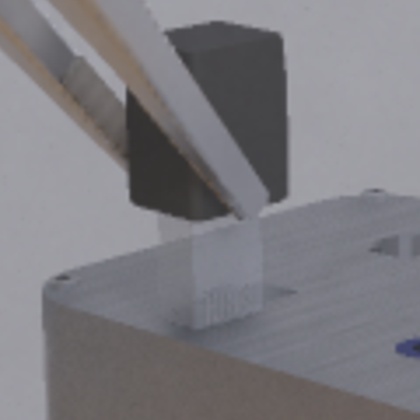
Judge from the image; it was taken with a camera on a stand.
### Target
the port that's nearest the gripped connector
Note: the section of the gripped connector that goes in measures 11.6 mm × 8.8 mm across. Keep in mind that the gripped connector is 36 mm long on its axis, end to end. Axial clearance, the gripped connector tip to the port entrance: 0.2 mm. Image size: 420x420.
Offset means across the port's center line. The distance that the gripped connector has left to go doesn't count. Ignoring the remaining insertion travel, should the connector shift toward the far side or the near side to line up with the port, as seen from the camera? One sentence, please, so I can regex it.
It should shift toward the far side.
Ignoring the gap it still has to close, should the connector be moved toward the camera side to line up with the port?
No
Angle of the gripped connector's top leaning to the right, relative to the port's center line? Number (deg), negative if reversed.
0
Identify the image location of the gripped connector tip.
x=212, y=316
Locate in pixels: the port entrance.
x=245, y=296
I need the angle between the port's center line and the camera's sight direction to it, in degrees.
73°
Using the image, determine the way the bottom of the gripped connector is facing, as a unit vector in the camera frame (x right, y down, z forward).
[0.02, 0.99, 0.16]
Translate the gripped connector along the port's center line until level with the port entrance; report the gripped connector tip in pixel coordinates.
x=212, y=317
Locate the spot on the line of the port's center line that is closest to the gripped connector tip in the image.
x=245, y=295
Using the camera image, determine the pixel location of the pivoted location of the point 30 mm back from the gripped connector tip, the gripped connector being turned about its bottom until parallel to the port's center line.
x=206, y=86
